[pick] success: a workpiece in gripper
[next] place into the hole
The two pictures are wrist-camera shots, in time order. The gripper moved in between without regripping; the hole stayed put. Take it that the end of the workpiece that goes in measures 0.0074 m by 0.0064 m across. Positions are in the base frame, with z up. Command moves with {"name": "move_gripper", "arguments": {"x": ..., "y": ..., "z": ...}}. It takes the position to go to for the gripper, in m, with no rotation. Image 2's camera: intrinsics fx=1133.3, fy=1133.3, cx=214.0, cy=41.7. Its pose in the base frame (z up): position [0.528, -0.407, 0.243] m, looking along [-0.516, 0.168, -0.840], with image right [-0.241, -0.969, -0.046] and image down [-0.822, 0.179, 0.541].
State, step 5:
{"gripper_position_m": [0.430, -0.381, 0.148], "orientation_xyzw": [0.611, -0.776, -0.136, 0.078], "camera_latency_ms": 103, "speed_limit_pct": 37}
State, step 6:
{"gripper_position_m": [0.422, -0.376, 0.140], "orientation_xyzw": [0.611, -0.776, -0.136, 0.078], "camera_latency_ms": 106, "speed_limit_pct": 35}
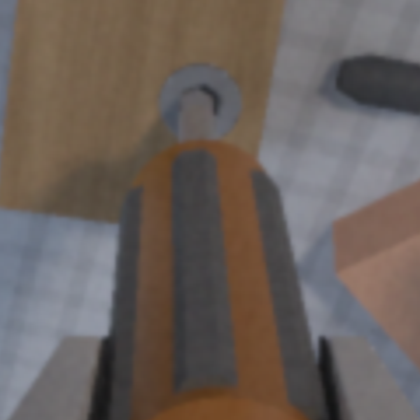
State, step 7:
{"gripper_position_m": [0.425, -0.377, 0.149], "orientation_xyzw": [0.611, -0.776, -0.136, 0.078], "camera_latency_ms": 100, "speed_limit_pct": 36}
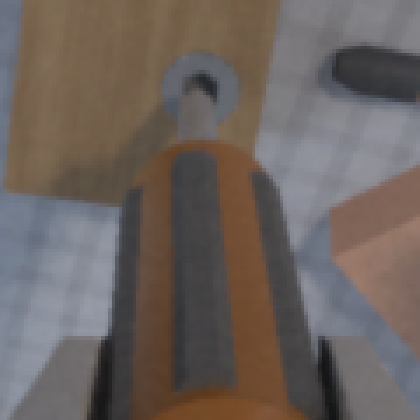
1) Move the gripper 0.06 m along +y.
{"name": "move_gripper", "arguments": {"x": 0.425, "y": -0.317, "z": 0.149}}

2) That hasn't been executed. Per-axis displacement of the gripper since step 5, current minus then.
[-0.005, 0.004, 0.001]

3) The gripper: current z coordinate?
0.149
